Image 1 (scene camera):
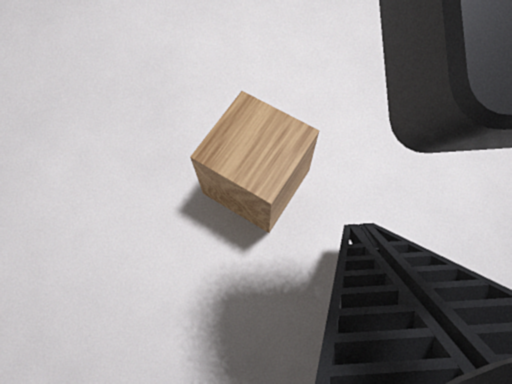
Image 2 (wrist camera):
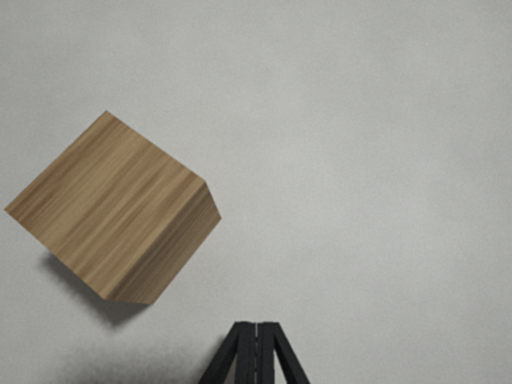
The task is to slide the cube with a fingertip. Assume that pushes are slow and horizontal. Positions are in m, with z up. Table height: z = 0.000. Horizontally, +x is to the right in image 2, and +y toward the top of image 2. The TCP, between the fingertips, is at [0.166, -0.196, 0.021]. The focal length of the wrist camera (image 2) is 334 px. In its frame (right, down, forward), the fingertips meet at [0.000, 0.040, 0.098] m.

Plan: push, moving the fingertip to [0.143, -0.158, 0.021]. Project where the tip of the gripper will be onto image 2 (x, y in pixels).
[188, 203]

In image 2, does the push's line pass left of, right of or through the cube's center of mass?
Right of it

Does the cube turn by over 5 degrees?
Yes

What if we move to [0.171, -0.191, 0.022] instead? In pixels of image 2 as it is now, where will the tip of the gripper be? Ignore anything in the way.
[274, 308]
